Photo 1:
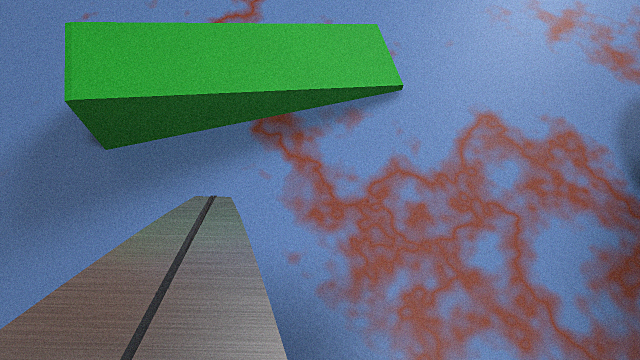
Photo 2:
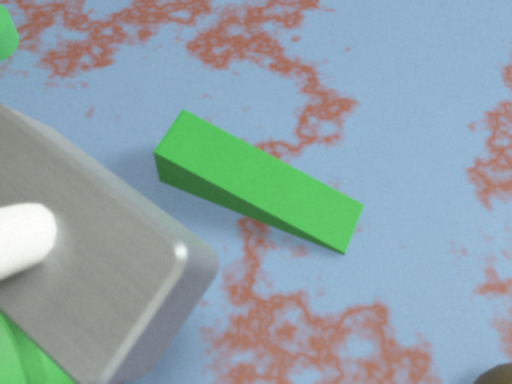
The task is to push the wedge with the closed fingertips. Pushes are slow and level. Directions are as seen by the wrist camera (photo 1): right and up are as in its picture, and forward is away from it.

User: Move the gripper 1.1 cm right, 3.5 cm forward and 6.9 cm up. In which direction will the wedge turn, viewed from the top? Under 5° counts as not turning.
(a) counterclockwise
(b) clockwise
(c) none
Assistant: a

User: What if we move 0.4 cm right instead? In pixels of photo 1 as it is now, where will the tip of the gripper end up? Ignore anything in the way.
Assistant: (231, 220)

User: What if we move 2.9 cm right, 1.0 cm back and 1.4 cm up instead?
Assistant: (313, 172)
